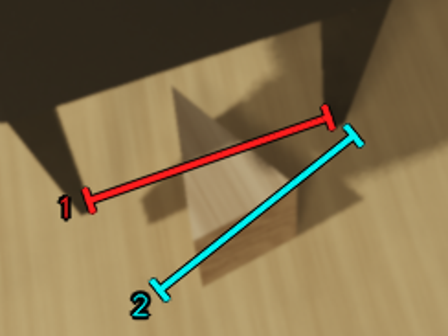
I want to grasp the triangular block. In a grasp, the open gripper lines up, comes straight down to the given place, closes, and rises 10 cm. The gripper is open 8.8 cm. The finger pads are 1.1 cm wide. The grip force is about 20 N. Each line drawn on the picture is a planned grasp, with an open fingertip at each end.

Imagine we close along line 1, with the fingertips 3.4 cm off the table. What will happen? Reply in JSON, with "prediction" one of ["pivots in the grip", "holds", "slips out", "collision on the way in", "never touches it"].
{"prediction": "holds"}
